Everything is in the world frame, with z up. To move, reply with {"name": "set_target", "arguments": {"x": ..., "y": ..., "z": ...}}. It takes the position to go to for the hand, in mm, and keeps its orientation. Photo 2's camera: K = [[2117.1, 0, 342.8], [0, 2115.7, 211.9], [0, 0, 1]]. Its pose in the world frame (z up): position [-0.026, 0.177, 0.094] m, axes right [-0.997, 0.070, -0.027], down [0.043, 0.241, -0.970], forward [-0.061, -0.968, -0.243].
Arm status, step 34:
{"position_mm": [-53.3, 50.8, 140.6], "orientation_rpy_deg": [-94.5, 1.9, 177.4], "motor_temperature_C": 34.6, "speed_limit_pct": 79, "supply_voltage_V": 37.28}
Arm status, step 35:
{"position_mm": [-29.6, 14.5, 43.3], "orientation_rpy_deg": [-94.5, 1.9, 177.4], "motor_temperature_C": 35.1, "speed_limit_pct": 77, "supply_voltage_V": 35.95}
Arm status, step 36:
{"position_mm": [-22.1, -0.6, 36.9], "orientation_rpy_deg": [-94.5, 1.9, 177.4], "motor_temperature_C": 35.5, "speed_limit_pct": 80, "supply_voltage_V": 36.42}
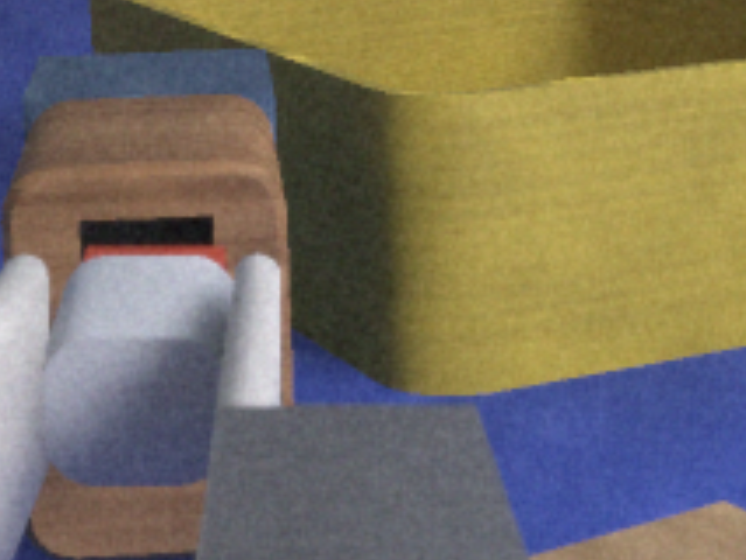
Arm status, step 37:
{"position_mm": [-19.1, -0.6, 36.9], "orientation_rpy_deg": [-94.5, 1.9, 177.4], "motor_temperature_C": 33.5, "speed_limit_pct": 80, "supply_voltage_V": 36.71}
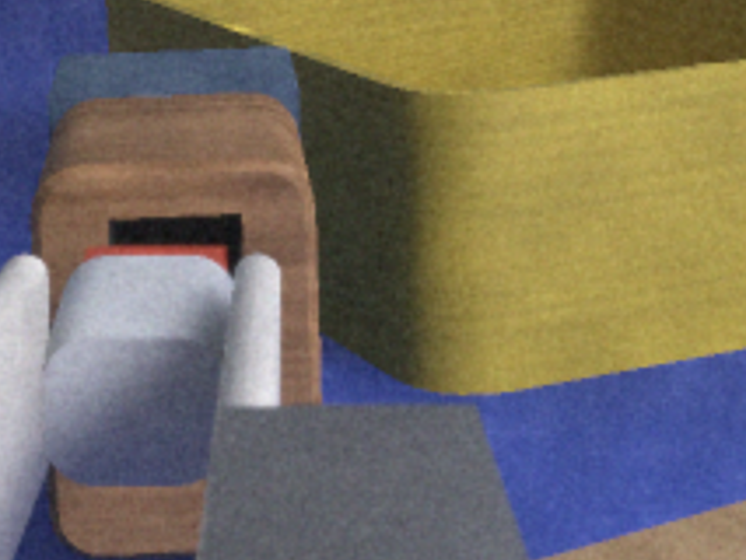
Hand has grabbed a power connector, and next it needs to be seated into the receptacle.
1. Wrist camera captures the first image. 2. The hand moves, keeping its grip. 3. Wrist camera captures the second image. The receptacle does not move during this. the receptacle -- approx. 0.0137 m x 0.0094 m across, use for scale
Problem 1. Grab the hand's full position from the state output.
[-19.1, -0.6, 36.9]
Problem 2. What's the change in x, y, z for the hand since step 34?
[34.2, -51.4, -103.7]
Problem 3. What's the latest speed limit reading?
80%
